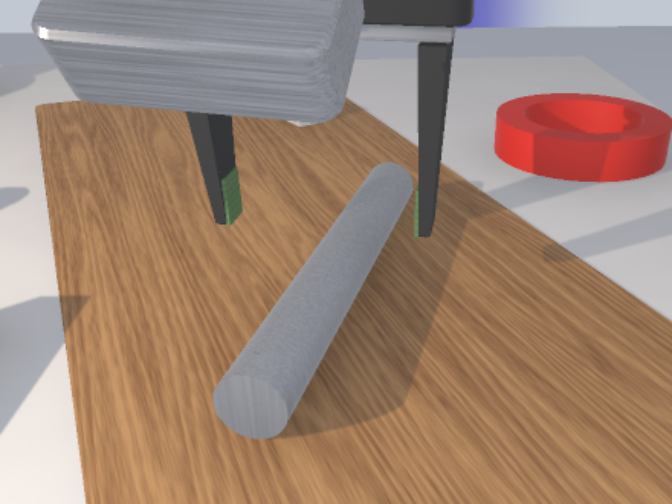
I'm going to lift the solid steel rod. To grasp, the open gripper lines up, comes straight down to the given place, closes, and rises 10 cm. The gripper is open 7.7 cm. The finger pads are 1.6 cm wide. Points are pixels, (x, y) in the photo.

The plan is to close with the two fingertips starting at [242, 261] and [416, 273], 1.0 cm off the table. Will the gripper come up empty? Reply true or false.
false
